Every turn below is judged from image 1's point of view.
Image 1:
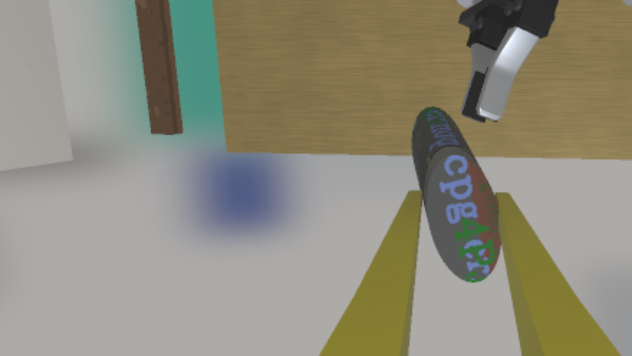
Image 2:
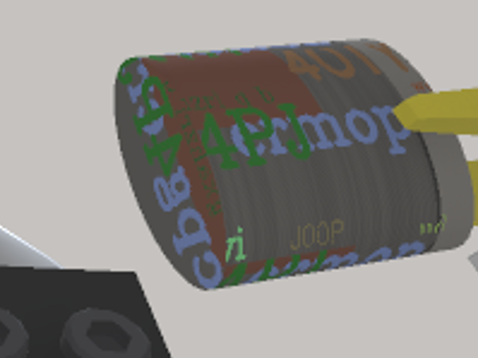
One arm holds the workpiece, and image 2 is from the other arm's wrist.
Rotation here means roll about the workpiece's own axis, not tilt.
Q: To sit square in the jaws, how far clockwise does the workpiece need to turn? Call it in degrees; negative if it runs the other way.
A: +13

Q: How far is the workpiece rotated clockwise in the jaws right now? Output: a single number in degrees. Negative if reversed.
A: -13
